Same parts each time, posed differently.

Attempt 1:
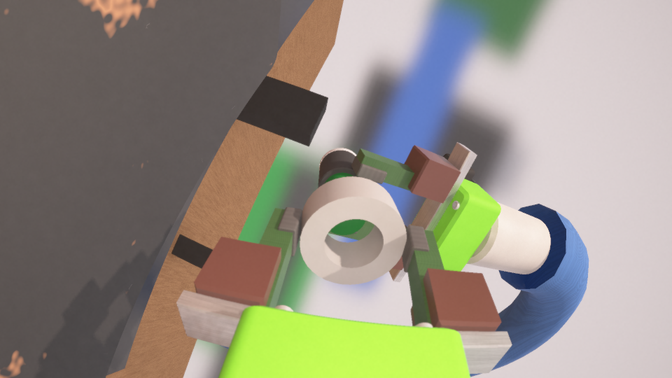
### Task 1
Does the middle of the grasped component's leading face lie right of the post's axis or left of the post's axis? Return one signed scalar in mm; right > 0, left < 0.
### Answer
2.1
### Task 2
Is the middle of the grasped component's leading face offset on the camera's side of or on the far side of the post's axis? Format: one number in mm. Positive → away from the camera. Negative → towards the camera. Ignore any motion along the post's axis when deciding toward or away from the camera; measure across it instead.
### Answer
0.5
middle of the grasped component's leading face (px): [349, 220]
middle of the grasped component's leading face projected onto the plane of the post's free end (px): [349, 217]
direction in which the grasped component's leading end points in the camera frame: [-0.06, -0.42, 0.90]
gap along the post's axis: 3.0 mm

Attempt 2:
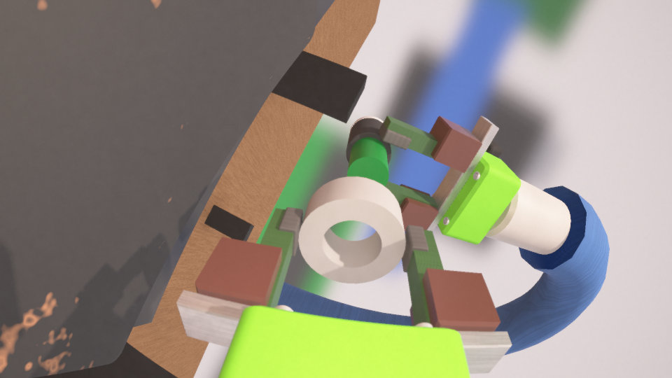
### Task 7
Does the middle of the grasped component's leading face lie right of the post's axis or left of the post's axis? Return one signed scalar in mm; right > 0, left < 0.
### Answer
-5.1
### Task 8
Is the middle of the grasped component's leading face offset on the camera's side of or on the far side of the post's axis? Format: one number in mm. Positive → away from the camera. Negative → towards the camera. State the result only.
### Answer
11.2
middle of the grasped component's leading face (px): [353, 219]
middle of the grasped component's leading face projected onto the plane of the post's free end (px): [356, 195]
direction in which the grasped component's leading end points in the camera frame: [0.08, -0.46, 0.88]
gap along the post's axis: 21.0 mm
